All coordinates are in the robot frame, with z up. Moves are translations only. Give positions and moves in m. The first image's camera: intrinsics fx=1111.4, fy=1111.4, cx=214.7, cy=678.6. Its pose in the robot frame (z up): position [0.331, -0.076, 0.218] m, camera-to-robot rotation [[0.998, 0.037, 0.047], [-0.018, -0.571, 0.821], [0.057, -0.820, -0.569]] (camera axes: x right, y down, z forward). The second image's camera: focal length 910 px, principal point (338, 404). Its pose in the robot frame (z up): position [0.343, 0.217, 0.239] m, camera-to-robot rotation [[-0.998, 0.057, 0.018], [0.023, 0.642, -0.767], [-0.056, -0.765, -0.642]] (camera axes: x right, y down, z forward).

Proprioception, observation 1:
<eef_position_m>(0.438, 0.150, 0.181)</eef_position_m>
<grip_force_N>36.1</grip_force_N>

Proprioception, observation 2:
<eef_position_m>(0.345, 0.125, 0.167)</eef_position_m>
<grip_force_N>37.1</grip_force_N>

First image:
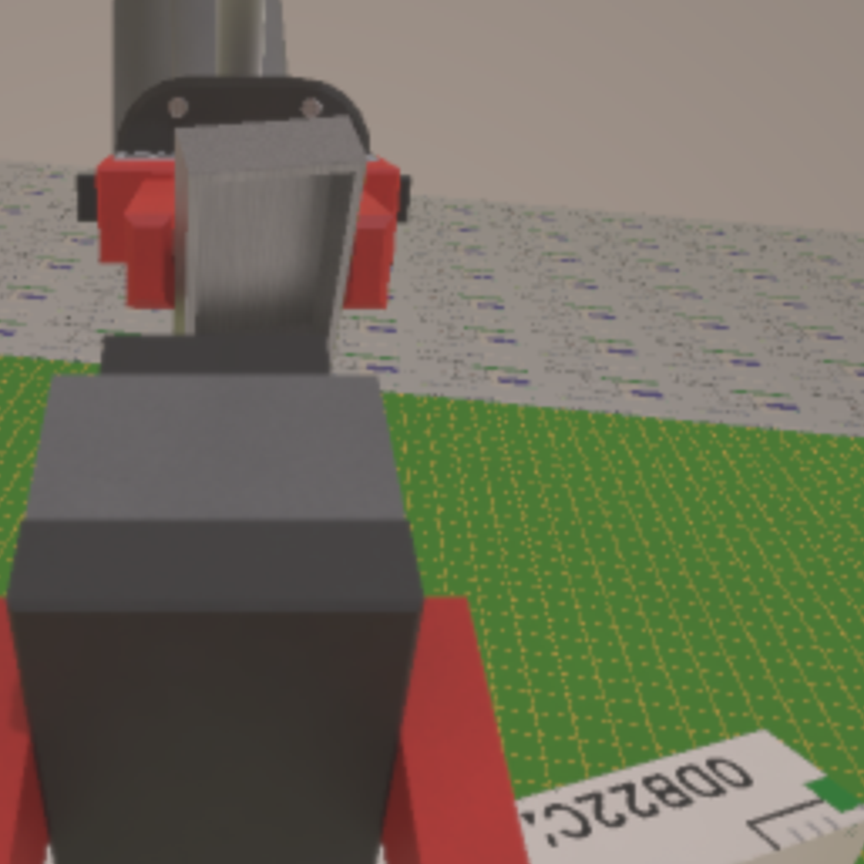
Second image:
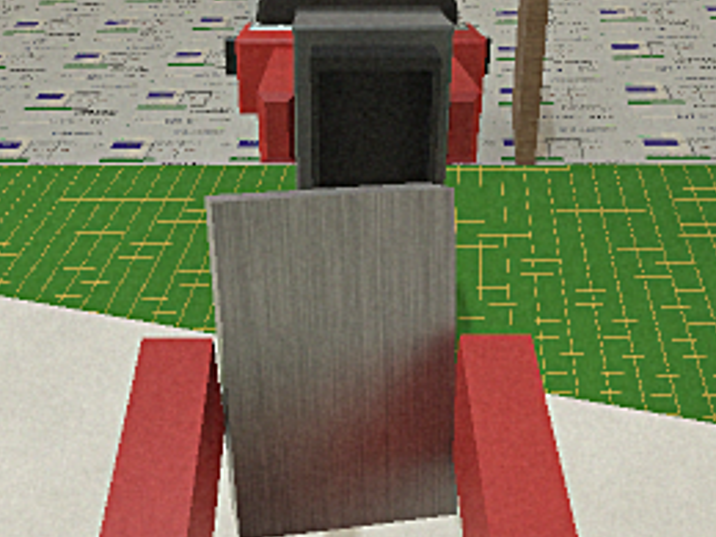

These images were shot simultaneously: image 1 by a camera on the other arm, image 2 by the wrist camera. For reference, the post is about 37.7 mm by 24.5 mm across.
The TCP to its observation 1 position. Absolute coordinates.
(0.438, 0.150, 0.181)

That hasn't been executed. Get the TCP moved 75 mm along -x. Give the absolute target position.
(0.270, 0.125, 0.167)
